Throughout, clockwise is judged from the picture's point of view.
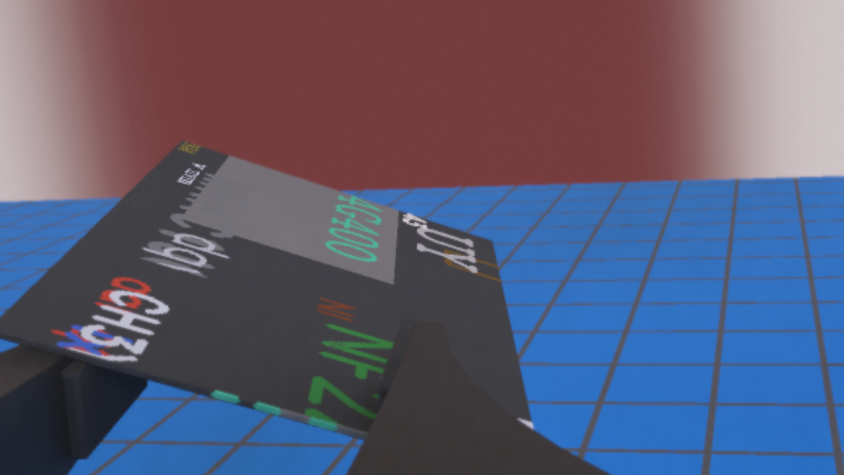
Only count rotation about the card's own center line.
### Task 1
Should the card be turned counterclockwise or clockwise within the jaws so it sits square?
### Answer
Counterclockwise
